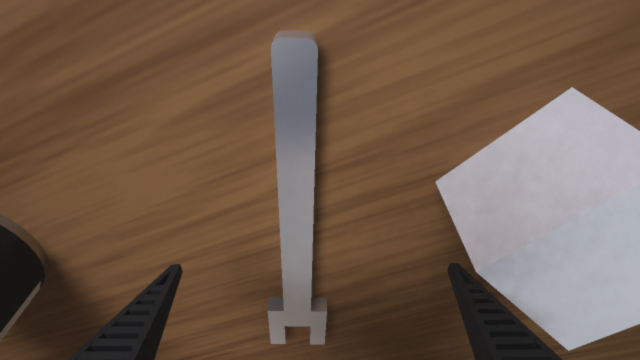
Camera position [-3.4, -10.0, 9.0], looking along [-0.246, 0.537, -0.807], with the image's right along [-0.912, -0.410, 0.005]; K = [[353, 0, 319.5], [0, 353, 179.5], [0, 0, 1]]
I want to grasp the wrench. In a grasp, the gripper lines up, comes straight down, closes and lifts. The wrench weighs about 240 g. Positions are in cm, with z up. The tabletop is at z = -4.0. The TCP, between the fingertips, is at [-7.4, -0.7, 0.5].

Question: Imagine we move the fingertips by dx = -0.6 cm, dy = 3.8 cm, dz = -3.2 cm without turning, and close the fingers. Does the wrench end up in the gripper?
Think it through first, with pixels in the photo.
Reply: Open fingertips: [199, 266] and [393, 265]
Their height above the table: 1.3 cm
Way in: clear.
Between the pads: nothing. They close 0.4 cm short of it.
Answer: No

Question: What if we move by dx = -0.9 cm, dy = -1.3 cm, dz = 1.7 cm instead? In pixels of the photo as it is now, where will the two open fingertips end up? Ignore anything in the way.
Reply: [202, 291] and [513, 290]

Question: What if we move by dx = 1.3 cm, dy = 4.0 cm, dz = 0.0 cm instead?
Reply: [130, 318] and [364, 316]

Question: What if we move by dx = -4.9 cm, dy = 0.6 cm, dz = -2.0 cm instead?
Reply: [301, 269] and [515, 268]
